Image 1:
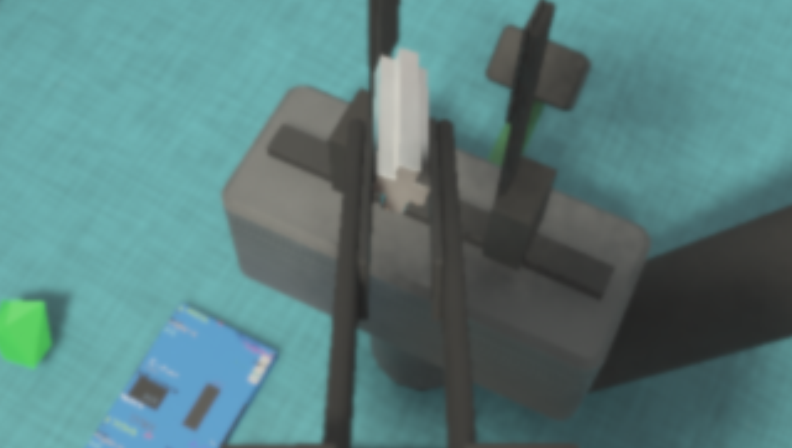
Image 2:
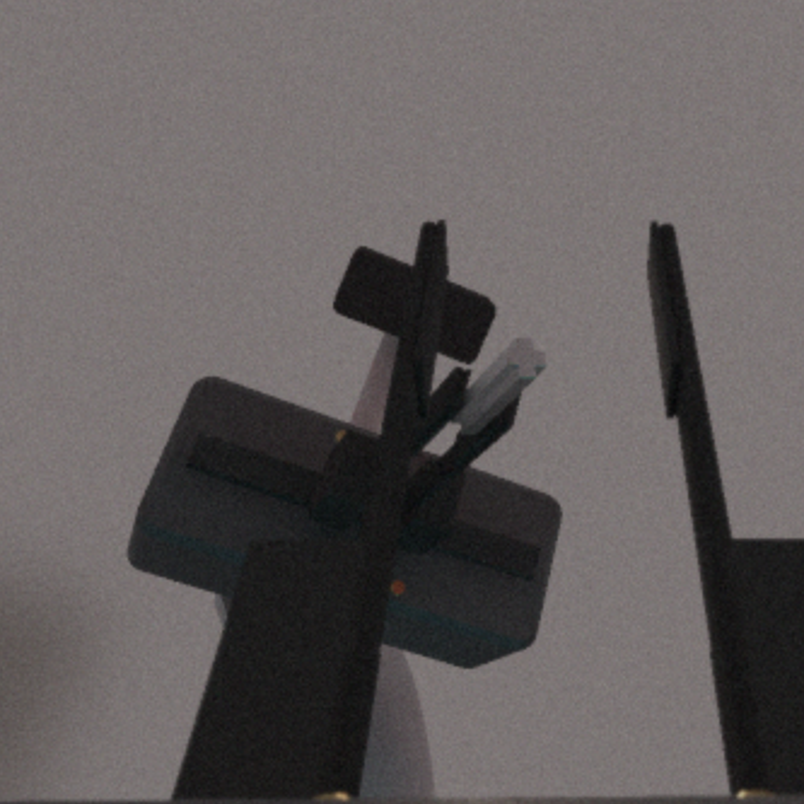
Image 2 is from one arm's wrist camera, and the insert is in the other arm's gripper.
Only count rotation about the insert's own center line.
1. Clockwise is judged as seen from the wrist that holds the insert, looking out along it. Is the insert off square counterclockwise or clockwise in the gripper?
Clockwise
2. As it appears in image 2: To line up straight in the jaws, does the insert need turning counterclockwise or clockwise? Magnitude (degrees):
Clockwise, 19 degrees
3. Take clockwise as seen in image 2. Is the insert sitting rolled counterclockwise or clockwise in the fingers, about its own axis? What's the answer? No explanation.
Counterclockwise
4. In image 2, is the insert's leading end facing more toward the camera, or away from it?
Toward
